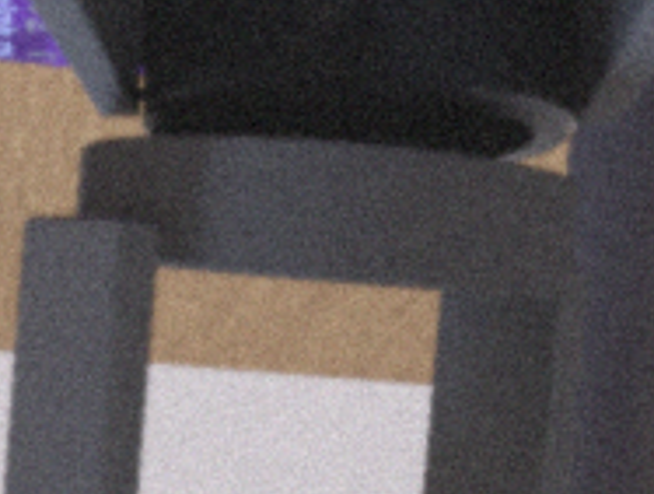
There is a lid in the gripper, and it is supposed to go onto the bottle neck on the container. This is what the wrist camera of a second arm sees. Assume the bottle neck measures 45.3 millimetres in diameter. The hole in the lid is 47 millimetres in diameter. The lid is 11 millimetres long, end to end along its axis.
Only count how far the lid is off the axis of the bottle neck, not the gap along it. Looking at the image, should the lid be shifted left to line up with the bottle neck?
No

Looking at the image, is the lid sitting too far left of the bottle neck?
Yes

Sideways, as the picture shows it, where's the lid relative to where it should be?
Too far left

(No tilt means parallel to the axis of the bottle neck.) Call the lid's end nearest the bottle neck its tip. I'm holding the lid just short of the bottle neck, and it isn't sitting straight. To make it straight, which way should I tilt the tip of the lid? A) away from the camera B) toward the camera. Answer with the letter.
A

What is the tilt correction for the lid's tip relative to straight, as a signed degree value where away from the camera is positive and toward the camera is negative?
+5°

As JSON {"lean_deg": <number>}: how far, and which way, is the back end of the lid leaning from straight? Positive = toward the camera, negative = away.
{"lean_deg": -5}

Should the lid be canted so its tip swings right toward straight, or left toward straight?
Left

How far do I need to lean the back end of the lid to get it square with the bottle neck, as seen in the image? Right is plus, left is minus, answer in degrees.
4°
